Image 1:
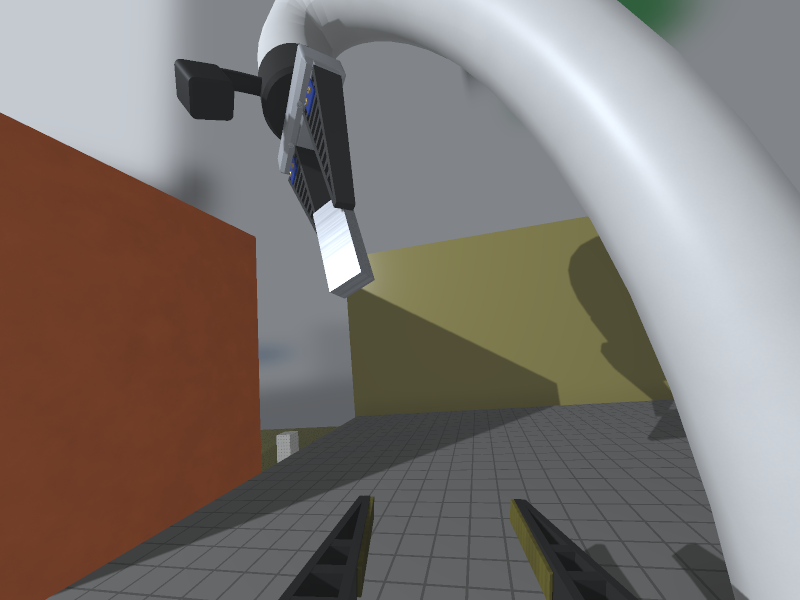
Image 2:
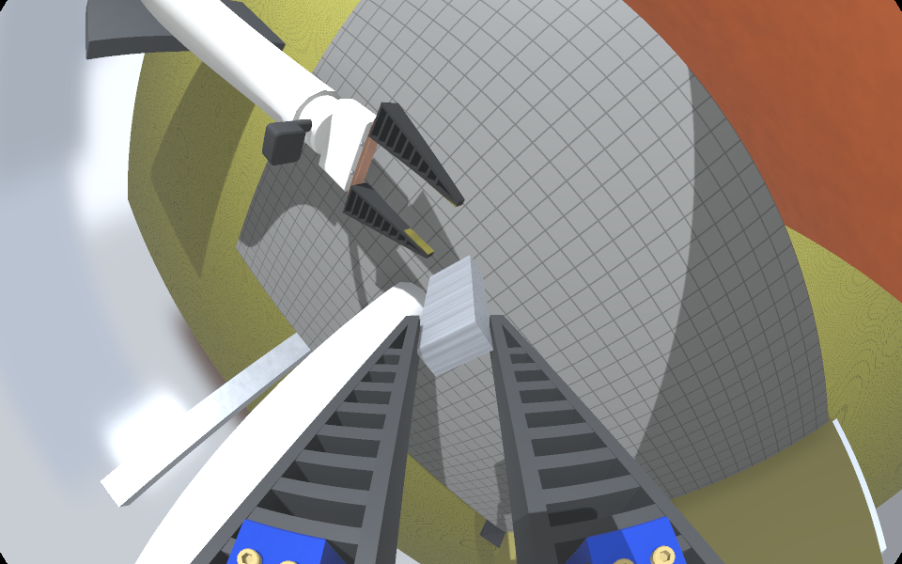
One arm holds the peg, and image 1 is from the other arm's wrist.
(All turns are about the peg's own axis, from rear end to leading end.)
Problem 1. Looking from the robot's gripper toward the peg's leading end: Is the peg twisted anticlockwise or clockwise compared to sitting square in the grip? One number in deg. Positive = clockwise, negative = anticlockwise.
-30

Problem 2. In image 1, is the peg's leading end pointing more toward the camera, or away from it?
Toward

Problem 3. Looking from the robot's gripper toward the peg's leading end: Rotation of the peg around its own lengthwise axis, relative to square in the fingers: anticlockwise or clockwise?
Anticlockwise
